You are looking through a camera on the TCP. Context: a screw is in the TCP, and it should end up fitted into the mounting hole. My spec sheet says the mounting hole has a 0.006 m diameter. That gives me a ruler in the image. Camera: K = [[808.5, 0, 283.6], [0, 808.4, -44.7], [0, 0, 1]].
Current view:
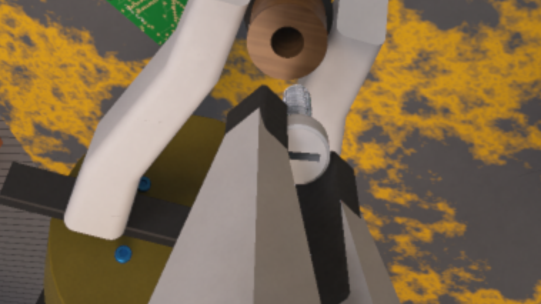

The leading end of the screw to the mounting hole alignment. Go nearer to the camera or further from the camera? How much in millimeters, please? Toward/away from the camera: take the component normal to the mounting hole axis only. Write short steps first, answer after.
Tip at (296, 97), mounting hole at (287, 42)
Gap along the axis ≈ 4.2 mm
Pushed straight in, it lands at (296, 87)
Its miss has a component of 44.9 px further from the camera
Scale that way ≈ 5.23 px/mm
Offset = 44.9 / 5.23 = 8.6 mm
So: 8.6 mm nearer
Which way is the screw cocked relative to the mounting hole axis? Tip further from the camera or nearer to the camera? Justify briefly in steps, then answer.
If it were straight, the screw would be seen about 24° from end-on
It's seen about 21° from end-on
Its tail end leans 24 - 21 = 3° nearer to the camera, so its tip points further from the camera
So: Further
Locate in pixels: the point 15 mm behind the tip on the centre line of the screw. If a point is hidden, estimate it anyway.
(297, 132)
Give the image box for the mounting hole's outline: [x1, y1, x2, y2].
[270, 26, 304, 58]
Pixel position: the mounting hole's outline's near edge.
(287, 26)
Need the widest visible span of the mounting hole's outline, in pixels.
34
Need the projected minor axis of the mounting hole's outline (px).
32
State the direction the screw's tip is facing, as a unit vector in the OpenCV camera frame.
[0.01, -0.19, 0.98]
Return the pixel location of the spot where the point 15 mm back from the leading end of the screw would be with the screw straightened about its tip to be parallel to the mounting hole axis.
(296, 137)
